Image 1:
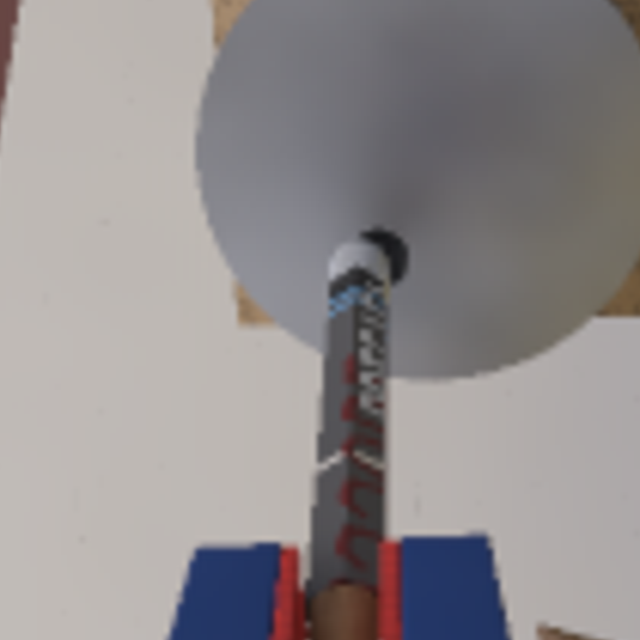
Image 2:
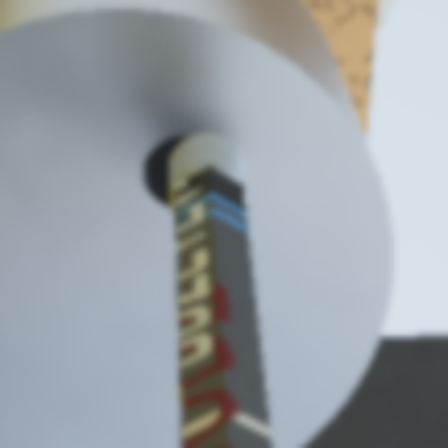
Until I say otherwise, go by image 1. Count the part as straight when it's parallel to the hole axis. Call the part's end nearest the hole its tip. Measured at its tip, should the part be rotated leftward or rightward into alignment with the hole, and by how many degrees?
Rightward, 5°
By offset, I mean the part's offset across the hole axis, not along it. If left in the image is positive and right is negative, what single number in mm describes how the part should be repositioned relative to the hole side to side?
-3 mm
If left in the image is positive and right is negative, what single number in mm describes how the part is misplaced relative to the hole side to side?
+3 mm
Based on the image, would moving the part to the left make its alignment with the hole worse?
Yes
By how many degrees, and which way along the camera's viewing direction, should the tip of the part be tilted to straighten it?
3° away from the camera
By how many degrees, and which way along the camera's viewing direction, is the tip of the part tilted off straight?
3° toward the camera
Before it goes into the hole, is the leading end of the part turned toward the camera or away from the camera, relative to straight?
toward
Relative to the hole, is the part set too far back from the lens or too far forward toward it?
Too far back from the lens, 2 mm.
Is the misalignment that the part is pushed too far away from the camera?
Yes
